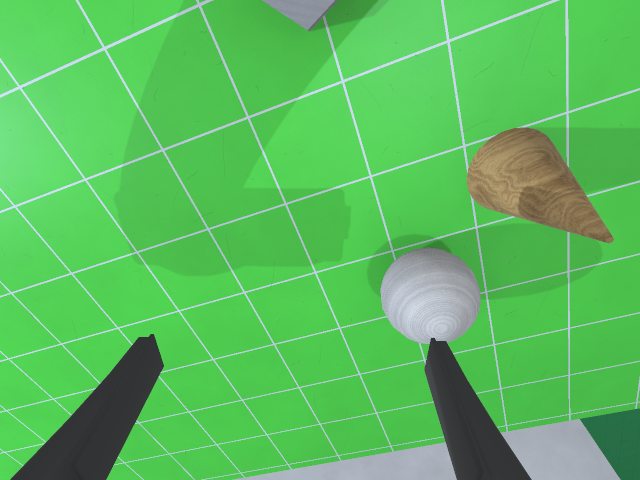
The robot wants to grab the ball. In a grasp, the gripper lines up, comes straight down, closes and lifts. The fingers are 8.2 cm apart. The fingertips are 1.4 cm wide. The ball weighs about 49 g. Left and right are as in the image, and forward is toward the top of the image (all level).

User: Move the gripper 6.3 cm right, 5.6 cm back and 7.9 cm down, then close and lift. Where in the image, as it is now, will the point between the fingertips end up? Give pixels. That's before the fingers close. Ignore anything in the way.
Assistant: [416, 316]

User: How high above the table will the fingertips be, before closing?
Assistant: 3.0 cm

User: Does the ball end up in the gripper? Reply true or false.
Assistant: true

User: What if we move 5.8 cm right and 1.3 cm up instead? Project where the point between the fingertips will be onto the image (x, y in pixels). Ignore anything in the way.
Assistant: [501, 391]

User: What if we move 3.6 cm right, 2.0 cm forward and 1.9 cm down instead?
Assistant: [407, 264]

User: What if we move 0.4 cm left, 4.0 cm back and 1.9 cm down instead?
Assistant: [290, 385]

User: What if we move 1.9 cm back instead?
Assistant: [294, 392]

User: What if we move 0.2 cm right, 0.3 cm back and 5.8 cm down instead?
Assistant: [308, 257]

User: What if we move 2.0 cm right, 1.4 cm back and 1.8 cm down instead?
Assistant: [352, 342]

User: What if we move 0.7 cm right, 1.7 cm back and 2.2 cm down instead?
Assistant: [316, 338]
